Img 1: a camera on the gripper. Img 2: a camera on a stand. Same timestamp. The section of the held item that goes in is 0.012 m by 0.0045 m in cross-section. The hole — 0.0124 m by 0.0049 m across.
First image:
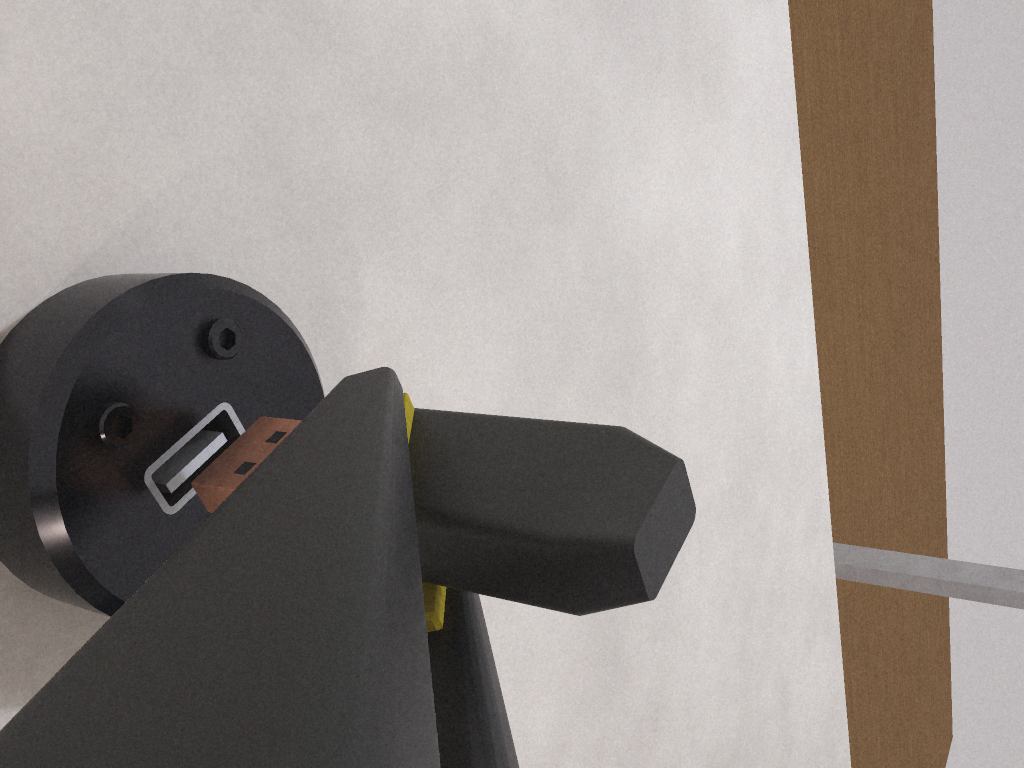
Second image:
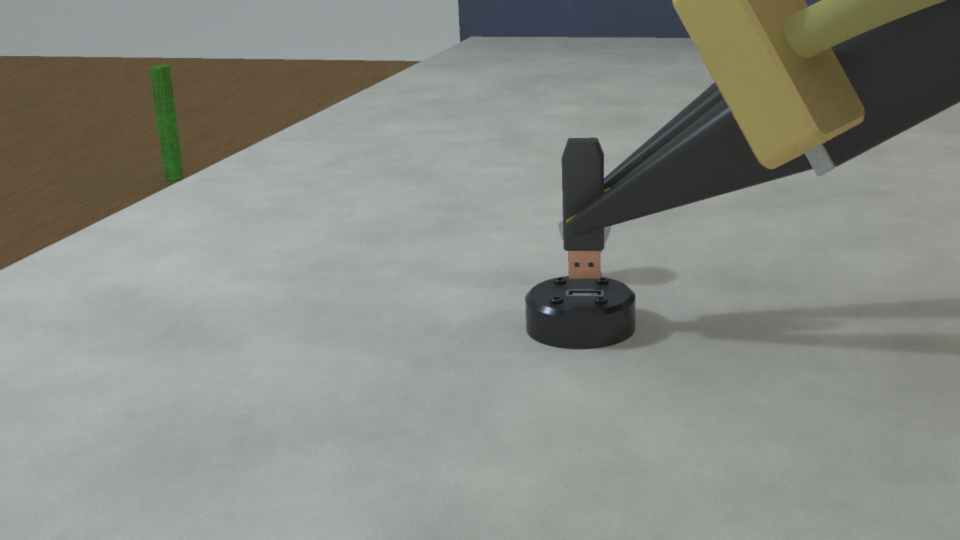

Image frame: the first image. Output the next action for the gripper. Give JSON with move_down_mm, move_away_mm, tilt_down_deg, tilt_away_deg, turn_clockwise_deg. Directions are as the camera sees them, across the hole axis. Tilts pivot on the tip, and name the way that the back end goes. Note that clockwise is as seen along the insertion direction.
{"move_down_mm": 0.0, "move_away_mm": 0.0, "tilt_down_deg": 0, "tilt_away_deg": 0, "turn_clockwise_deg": 0}
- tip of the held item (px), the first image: (235, 462)
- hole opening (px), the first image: (198, 456)
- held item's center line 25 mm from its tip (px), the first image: (403, 488)
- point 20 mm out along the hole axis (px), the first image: (320, 475)
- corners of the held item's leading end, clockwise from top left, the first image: (188, 482), (260, 414), (277, 444), (207, 513)
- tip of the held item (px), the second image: (584, 277)
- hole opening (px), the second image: (584, 292)
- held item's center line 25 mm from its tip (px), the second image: (583, 214)
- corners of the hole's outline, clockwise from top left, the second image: (568, 290), (601, 290), (600, 295), (568, 295)
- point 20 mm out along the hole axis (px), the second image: (584, 243)
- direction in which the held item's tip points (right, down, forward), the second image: [0.04, 0.94, 0.33]
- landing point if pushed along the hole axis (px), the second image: (584, 292)
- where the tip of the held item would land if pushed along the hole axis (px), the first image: (198, 457)
